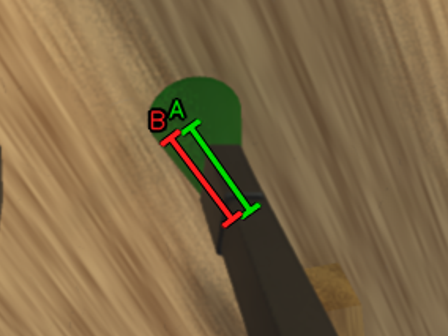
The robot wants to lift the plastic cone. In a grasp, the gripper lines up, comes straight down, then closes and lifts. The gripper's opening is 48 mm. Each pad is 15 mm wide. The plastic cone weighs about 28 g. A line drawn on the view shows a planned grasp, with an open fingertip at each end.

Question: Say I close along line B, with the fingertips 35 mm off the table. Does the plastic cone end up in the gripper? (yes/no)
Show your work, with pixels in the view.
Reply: Open fingertips: [170, 137] and [232, 219]
Way in: clear.
The fingers overlap it by 21 mm from their tips.
Width at the pads: 20 mm
Once gripped, the pads press on it about 15° from head-on.
Weight: about 28 g
Center of mass: [204, 142], 4 mm horizontally from the middle of where it's gripped
The pads can hold that.
Answer: yes
